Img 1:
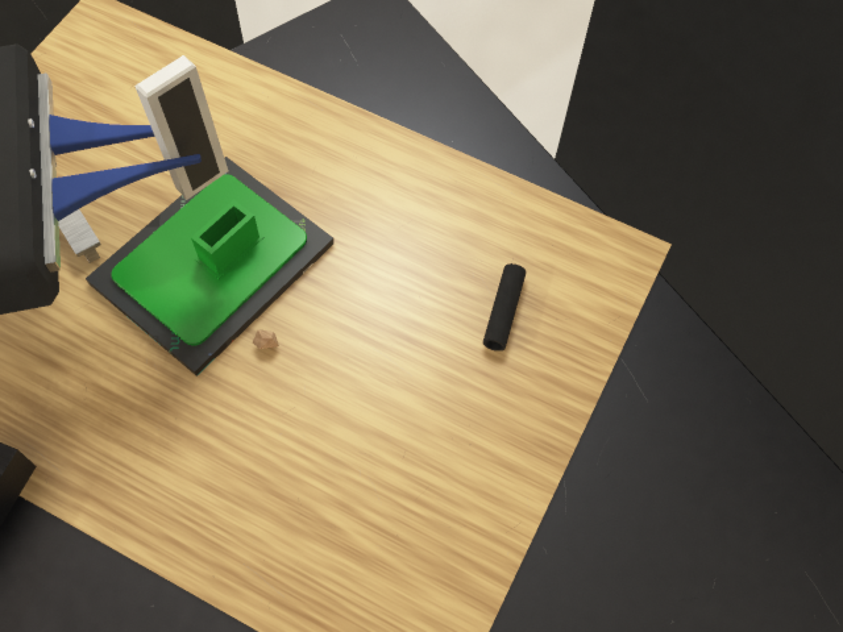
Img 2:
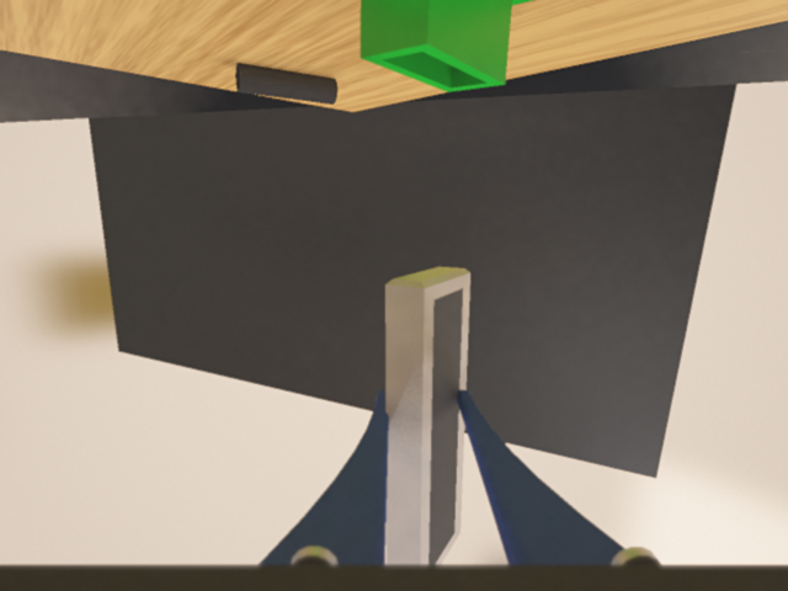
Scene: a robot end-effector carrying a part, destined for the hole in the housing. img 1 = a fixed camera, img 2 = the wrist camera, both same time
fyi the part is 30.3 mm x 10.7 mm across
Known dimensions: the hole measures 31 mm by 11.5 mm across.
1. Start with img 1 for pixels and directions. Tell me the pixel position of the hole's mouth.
(222, 226)
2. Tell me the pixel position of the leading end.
(202, 181)
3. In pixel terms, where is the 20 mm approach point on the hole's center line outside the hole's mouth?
(217, 209)
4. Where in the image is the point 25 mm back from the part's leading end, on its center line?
(193, 155)
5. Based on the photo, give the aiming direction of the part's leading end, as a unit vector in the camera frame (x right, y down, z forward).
[0.01, 0.47, 0.88]
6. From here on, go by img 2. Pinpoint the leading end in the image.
(431, 273)
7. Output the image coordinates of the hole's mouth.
(438, 72)
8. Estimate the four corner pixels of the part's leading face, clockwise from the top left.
(392, 279), (439, 266), (464, 268), (421, 281)
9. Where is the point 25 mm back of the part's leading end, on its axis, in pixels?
(430, 361)
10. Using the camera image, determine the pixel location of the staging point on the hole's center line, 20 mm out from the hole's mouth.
(434, 156)
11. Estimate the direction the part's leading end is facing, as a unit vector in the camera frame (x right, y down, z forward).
[0.00, -0.98, -0.22]
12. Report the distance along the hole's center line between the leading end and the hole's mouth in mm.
50.2 mm
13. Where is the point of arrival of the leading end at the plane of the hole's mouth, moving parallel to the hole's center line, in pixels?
(442, 68)
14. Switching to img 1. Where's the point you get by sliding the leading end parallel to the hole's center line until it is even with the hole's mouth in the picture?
(217, 226)
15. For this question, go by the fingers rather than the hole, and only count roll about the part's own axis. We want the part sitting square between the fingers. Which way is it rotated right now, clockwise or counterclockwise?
Right now it's rotated counterclockwise, by 30°.
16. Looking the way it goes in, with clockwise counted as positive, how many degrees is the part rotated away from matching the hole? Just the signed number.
+8
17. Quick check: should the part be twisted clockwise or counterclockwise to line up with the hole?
counterclockwise
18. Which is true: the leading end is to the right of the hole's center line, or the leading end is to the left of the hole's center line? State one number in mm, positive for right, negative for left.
-3.4
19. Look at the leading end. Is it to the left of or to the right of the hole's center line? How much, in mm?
3.4 mm left
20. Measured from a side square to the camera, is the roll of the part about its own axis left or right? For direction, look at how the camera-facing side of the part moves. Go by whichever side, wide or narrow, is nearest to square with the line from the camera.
right
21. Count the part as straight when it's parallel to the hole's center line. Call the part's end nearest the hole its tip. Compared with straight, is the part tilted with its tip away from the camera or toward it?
It's tilted with its tip toward the camera.
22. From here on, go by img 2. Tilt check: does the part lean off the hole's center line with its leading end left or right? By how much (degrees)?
2° left
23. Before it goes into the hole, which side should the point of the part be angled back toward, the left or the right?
It should be angled back toward the right.
